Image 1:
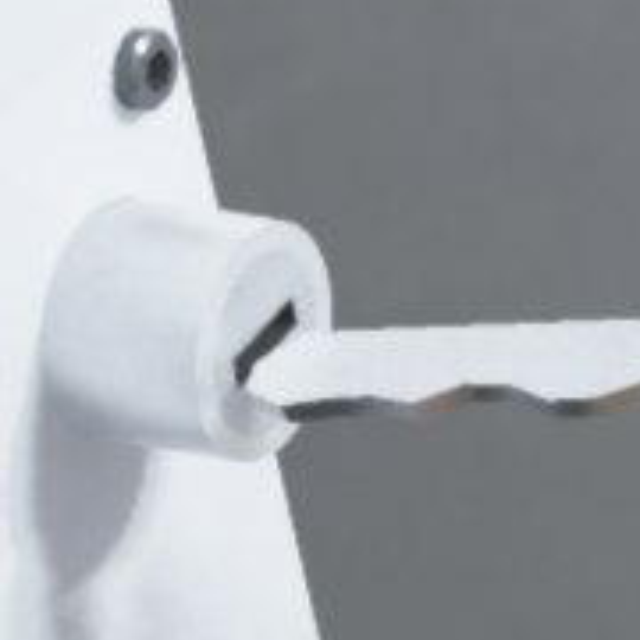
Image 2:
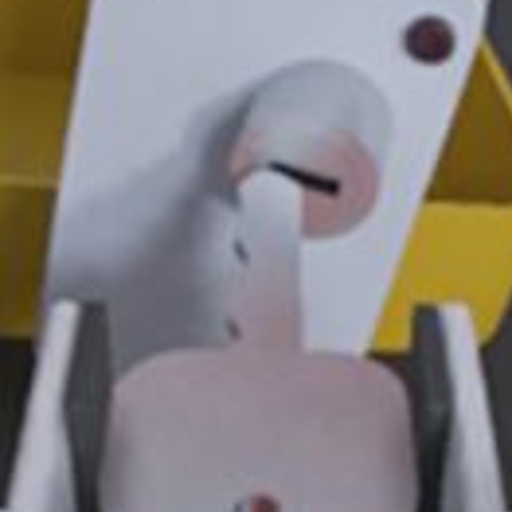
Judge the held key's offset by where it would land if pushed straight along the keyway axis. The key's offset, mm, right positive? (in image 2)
-4.4 mm
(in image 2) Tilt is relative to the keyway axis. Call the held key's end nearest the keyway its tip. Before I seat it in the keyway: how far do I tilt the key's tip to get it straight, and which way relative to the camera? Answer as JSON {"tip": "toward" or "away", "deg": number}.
{"tip": "toward", "deg": 6}
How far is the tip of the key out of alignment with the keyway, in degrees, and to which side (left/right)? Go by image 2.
10 degrees, left
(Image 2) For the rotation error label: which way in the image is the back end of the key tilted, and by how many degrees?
Right, 10°
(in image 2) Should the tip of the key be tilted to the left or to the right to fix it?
The tip should be tilted to the right.
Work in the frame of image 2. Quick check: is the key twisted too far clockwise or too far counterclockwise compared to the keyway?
counterclockwise
